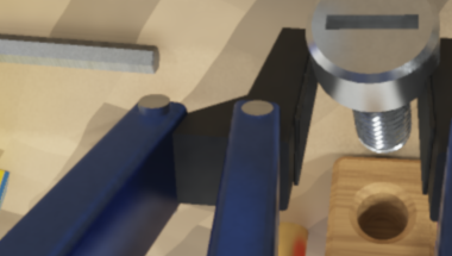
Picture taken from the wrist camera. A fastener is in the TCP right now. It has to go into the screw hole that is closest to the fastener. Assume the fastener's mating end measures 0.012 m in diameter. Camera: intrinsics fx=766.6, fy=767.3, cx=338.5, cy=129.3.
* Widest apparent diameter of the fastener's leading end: 54 px
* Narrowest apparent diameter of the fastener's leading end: 48 px
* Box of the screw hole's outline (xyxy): [356, 189, 408, 236]
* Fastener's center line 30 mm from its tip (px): (374, 49)
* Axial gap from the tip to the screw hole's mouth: 0.0402 m
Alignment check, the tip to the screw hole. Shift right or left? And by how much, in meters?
Right, 0.0005 m
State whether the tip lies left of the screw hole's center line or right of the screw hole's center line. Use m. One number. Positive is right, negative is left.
-0.0005
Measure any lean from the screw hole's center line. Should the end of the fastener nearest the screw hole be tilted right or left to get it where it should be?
left
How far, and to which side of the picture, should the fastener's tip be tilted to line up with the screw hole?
4.2° to the left
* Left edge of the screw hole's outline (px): (356, 211)
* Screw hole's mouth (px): (382, 212)
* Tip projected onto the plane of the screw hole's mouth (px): (380, 210)
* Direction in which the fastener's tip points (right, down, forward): [0.10, 0.47, 0.88]
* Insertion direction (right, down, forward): [0.03, 0.52, 0.86]
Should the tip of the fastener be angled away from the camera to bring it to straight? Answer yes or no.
no
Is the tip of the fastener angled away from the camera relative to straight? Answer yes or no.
yes
